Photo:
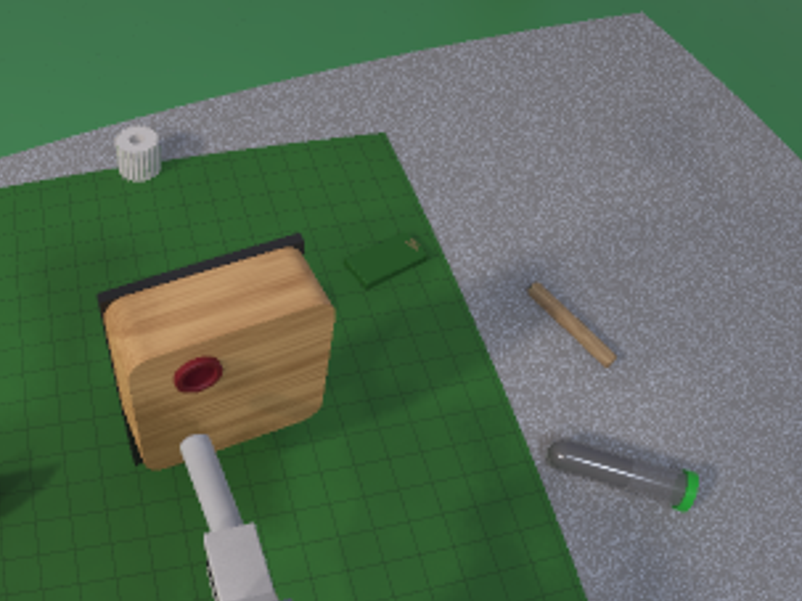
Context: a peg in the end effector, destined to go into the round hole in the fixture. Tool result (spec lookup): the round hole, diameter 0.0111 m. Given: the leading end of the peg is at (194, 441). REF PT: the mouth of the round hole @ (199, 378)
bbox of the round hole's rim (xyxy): [184, 368, 215, 388]
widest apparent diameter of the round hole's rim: 33 px
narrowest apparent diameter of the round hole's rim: 17 px
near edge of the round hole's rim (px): (196, 370)
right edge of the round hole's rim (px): (215, 372)
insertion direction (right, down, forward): [-0.36, -0.76, 0.53]
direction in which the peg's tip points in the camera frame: [-0.33, -0.78, 0.53]
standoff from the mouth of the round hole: 22.3 mm
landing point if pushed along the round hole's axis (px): (170, 386)

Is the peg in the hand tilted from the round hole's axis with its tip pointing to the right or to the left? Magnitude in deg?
2.1° right

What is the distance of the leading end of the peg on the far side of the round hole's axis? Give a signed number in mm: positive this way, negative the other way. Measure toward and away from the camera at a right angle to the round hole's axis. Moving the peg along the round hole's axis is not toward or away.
-2.9

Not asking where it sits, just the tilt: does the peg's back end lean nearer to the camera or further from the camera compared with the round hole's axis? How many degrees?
0.6° further

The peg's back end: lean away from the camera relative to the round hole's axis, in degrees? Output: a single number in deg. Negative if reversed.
0.6
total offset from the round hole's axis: 10.2 mm
